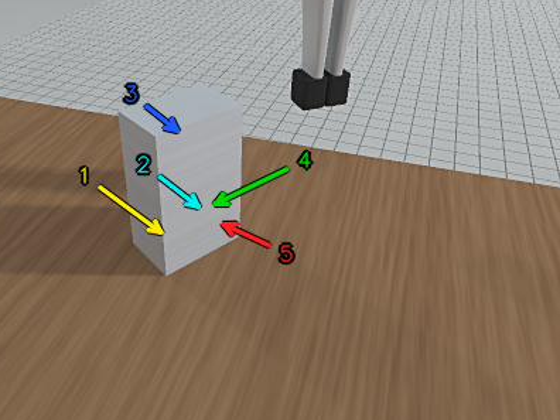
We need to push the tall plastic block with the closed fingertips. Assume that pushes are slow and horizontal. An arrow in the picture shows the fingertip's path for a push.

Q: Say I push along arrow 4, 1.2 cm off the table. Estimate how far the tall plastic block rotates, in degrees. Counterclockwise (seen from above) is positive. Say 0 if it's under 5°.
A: 0
